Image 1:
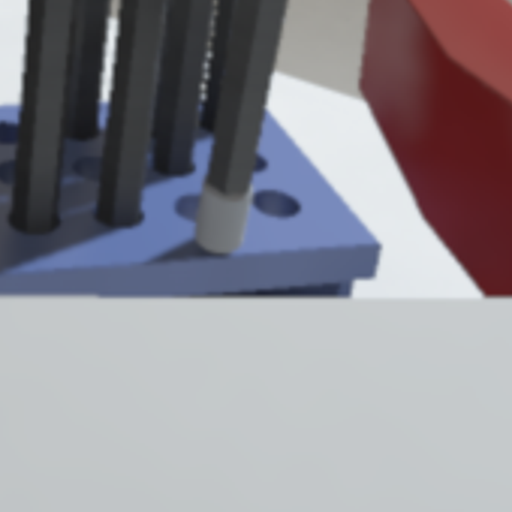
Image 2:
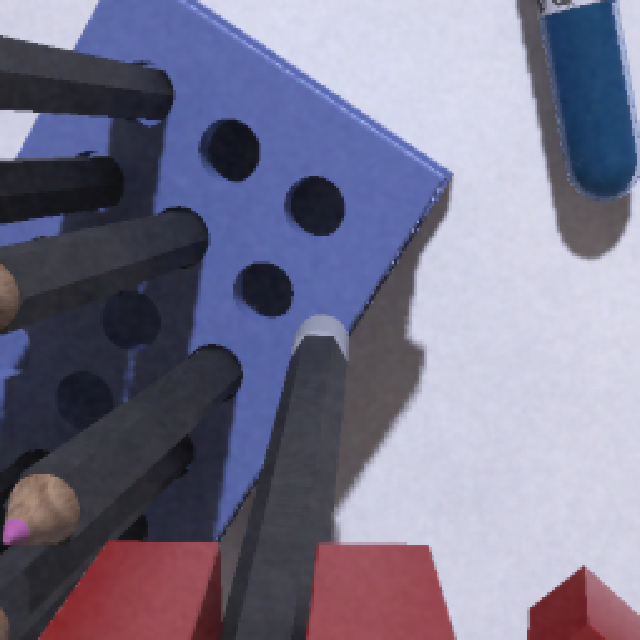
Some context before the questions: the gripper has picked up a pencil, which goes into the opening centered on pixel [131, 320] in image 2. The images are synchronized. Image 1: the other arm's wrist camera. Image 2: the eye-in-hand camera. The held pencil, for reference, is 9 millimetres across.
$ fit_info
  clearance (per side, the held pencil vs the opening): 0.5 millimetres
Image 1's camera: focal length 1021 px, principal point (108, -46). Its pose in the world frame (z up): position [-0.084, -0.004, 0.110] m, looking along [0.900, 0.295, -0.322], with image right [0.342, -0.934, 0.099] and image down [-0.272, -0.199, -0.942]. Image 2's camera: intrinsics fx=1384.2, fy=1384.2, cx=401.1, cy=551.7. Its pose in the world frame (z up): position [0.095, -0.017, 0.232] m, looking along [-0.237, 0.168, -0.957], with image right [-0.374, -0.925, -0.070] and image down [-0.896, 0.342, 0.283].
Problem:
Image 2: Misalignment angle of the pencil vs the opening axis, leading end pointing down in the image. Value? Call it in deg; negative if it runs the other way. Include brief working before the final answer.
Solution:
Leading end at (322, 340)
50 mm back along its center line: (307, 426)
If it were straight, that would be at (275, 392)
The difference has a component of 34.1 px down in the image
At about 7.48 px/mm, that's 34.1 / 7.48 = 4.6 mm
Its tail end leans asin(4.6 / 50) = 5° that way, so its leading end points up in the image
Final answer: -5

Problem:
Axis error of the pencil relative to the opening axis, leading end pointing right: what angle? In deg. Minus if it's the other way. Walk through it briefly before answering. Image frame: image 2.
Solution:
Leading end at (322, 340)
50 mm back along its center line: (307, 426)
If it were straight, that would be at (275, 392)
The difference has a component of 31.0 px right
At about 7.51 px/mm, that's 31.0 / 7.51 = 4.1 mm
Its tail end leans asin(4.1 / 50) = 5° that way, so its leading end points left
Final answer: -5

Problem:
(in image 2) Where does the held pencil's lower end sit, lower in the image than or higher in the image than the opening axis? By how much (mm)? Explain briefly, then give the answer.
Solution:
Leading end at (322, 340), opening at (131, 320)
Gap along the axis ≈ 1.6 mm
Pushed straight in, it lands at (323, 339)
Its miss has a component of 16.7 px down in the image
Scale that way ≈ 5.99 px/mm
Offset = 16.7 / 5.99 = 2.8 mm
Final answer: lower, 2.8 mm

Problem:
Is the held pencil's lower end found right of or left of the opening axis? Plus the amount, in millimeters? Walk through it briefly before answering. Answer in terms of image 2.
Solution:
Leading end at (322, 340), opening at (131, 320)
Gap along the axis ≈ 1.6 mm
Pushed straight in, it lands at (323, 339)
Its miss has a component of 191.6 px right
Scale that way ≈ 5.89 px/mm
Offset = 191.6 / 5.89 = 32.5 mm
Final answer: right, 32.5 mm
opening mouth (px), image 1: (97, 168)
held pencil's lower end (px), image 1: (217, 240)
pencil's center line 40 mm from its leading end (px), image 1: (252, 53)
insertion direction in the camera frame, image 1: [-0.10, 0.94, 0.32]
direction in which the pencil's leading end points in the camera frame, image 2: [-0.01, -0.37, 0.93]
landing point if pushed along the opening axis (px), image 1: (216, 247)

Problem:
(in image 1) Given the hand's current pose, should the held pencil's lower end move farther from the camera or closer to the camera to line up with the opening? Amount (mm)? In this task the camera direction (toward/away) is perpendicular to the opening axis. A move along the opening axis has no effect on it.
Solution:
farther, 21.2 mm

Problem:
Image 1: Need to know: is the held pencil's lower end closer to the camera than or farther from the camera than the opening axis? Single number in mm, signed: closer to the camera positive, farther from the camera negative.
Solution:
21.2
